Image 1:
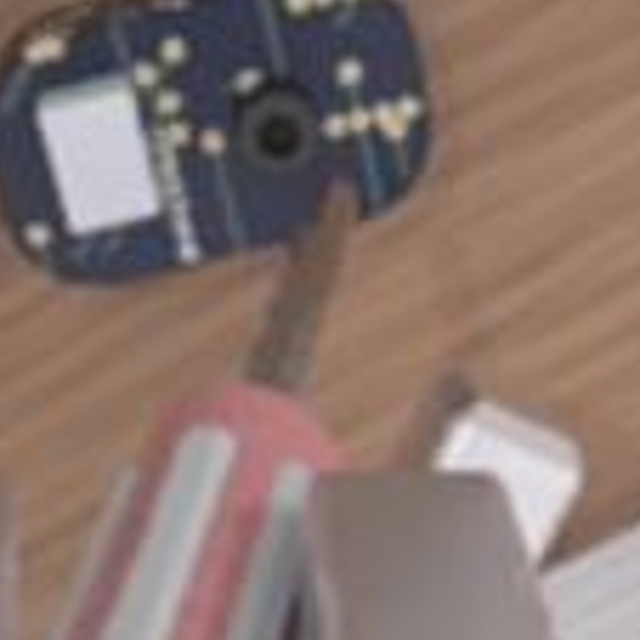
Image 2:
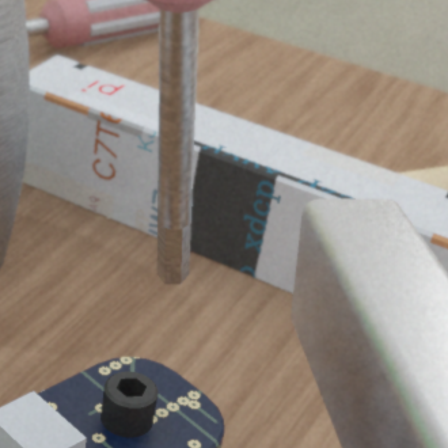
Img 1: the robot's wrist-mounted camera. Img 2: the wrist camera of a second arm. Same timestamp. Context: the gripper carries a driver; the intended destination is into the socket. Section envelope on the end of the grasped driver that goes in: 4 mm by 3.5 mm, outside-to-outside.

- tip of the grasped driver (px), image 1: x=335, y=198
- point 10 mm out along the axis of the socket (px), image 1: x=284, y=168
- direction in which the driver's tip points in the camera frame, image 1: [0.20, -0.54, 0.82]

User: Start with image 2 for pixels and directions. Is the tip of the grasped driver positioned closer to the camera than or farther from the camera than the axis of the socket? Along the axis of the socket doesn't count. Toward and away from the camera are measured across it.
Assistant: farther
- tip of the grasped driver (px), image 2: x=172, y=275

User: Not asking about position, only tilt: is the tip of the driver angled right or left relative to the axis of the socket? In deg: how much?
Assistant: 6 degrees right

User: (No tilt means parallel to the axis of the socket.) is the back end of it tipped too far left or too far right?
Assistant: left
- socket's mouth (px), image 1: x=278, y=136
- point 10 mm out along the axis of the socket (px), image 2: x=140, y=329
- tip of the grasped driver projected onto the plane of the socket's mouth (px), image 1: x=321, y=138

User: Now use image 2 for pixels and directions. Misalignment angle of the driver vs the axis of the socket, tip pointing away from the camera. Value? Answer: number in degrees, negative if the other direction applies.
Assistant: +12
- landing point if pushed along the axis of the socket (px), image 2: x=155, y=382

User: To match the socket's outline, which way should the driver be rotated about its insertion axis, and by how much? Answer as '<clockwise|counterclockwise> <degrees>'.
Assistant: counterclockwise 15

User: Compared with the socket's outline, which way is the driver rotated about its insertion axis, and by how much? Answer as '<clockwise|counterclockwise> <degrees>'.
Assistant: clockwise 15
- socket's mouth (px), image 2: x=131, y=387
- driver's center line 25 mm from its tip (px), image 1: x=286, y=340
